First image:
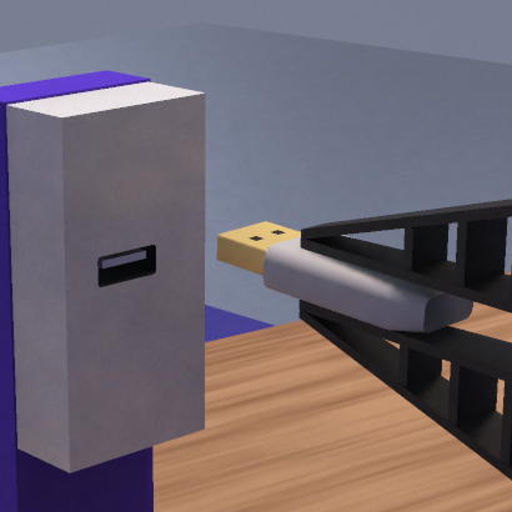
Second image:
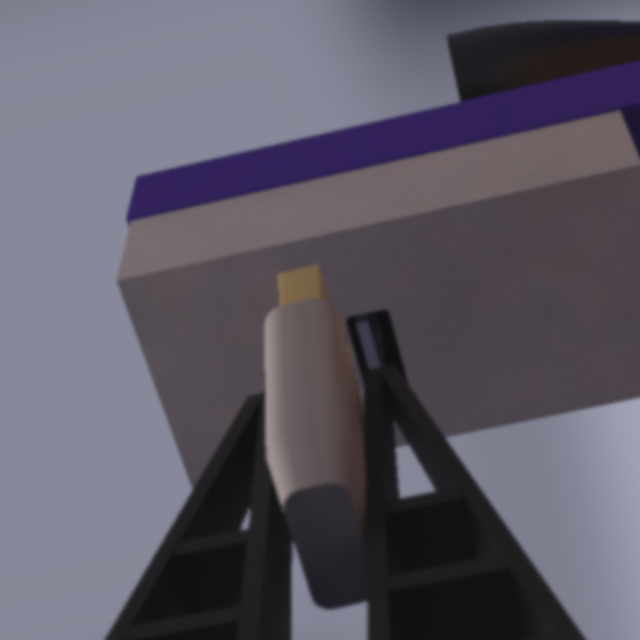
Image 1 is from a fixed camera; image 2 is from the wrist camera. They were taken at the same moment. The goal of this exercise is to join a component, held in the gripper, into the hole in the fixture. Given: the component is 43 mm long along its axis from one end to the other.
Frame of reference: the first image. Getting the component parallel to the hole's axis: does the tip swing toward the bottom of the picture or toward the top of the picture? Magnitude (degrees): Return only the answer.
2° down
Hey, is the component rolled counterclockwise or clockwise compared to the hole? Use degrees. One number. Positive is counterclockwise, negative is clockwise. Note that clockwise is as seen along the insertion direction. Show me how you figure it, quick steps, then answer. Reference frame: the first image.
Across its tip, its midline runs from (240, 252) to (241, 227)
Matched to the hole, that would run from (240, 252) to (241, 227)
So it's rolled about 0°
=> 0
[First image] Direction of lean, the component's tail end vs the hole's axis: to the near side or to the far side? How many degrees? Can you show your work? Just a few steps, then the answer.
Tip at (241, 240)
30 mm back along its center line: (382, 286)
If it were straight, that would be at (375, 277)
The difference has a component of 10.2 px to the far side
At about 4.17 px/mm, that's 10.2 / 4.17 = 2.4 mm
Its tail end leans asin(2.4 / 30) = 5° that way, so its tip points to the near side
=> 5° to the far side
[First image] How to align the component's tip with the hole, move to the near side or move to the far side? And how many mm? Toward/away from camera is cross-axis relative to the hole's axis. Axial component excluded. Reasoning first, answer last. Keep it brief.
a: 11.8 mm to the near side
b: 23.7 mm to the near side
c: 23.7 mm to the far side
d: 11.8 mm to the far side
The first image: tip at (241, 240), hole at (127, 265)
The second image: tip at (312, 316), hole at (378, 357)
Let g be the gap along the axis, d the offset away from the first image's camera, and s the offset downward in the first image
s ≈ -9.5 mm
In the first image it looks 16.8 mm out along the axis: 0.67 g + 0.74 d + 0.02 s = 16.8
In the second image it looks -4.8 mm out along the axis: 0.54 g - 0.82 d + 0.18 s = -4.8
Solving: g = 12.3 mm, d = 11.8 mm
=> a
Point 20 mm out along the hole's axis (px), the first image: (207, 291)
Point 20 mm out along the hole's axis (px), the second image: (384, 458)
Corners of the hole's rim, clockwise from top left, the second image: (344, 317), (388, 308), (412, 396), (369, 405)
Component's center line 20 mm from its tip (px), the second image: (320, 409)
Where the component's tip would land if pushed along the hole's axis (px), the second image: (313, 261)
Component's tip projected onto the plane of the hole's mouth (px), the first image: (191, 226)
